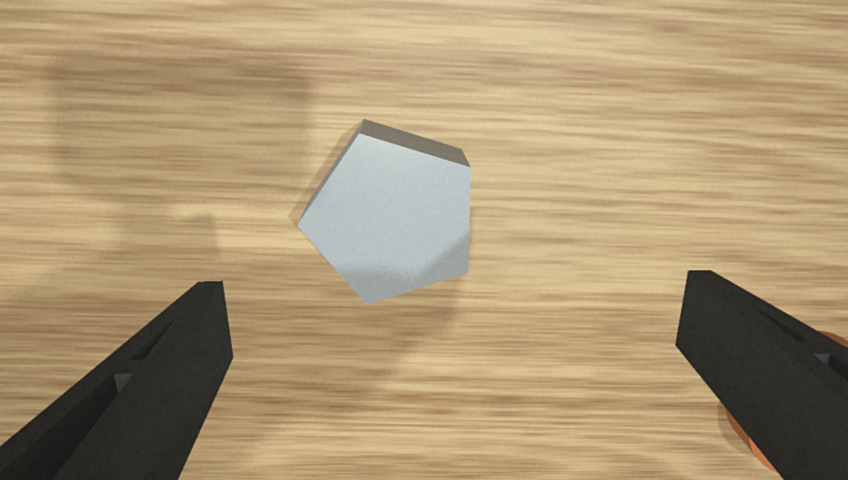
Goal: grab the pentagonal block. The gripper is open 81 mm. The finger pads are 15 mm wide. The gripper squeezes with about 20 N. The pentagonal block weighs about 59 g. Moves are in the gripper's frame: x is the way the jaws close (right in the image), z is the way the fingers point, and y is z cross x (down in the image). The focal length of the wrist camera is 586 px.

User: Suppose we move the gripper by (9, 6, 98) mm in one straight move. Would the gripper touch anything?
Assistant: Yes.
